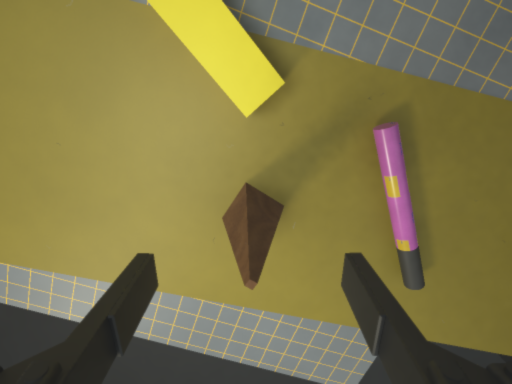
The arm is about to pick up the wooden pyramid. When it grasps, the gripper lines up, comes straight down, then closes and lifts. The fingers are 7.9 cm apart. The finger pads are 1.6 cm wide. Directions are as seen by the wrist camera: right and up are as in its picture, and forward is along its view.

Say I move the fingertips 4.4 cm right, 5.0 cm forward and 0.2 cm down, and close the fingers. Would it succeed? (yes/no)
no

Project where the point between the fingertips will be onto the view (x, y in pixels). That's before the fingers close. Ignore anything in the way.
(324, 248)
